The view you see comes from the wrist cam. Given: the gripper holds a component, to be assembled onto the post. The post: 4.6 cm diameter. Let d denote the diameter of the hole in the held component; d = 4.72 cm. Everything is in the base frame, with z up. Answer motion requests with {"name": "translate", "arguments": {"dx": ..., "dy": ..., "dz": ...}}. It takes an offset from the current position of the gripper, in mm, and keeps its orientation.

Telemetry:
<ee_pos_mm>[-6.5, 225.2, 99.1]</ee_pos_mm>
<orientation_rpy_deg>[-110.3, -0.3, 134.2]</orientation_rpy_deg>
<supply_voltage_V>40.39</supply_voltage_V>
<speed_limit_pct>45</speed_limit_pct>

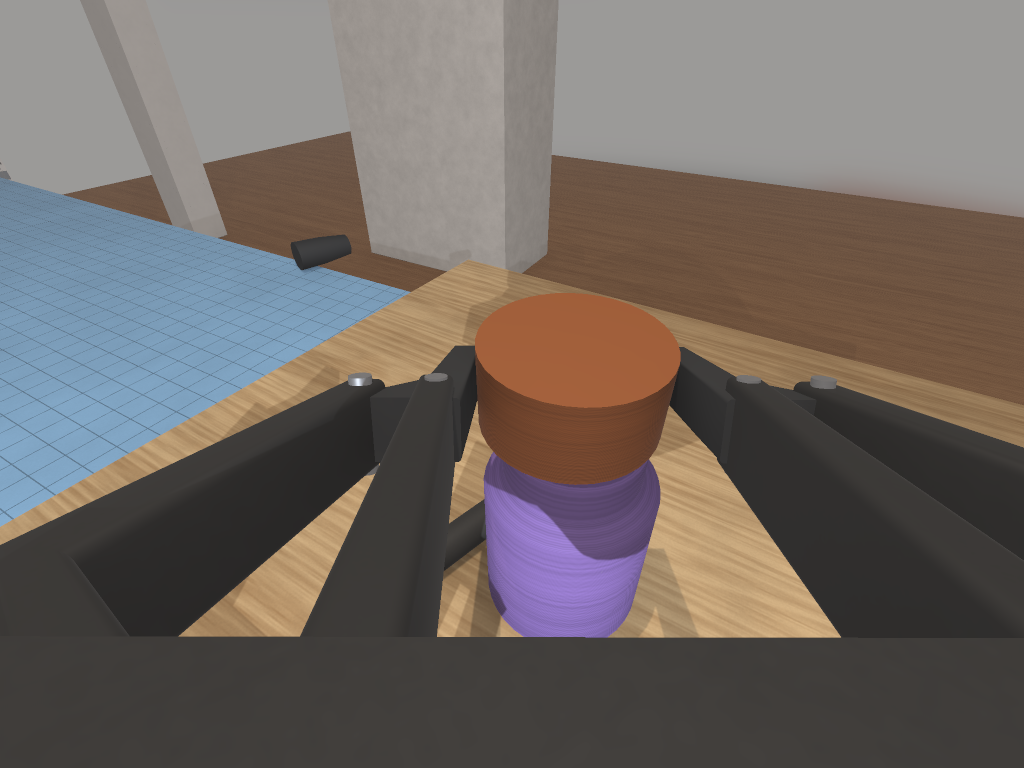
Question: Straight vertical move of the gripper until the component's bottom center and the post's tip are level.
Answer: {"name": "translate", "arguments": {"dx": 0.0, "dy": 0.0, "dz": -12.4}}
